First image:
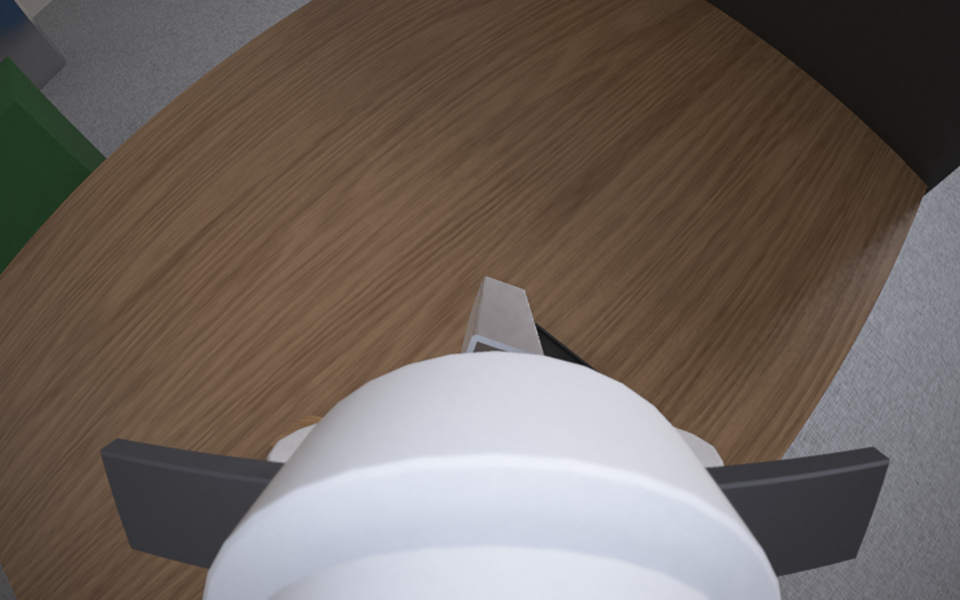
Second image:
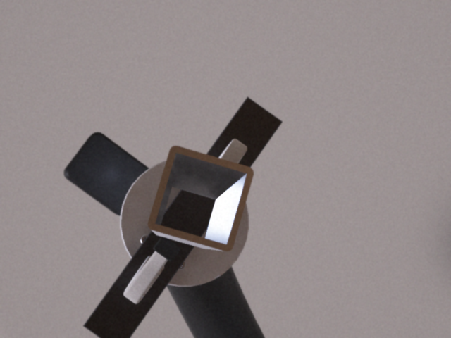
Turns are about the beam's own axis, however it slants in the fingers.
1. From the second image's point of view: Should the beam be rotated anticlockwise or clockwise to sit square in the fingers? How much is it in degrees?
19 degrees clockwise

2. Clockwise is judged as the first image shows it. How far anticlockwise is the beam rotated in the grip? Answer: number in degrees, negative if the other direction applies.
-19
